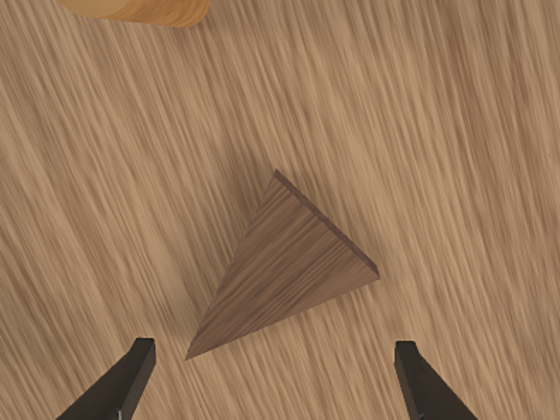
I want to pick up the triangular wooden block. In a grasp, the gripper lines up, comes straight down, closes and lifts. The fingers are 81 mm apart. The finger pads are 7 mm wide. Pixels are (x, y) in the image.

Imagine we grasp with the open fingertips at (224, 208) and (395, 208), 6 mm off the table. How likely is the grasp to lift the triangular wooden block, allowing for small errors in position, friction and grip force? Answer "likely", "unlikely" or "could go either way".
could go either way
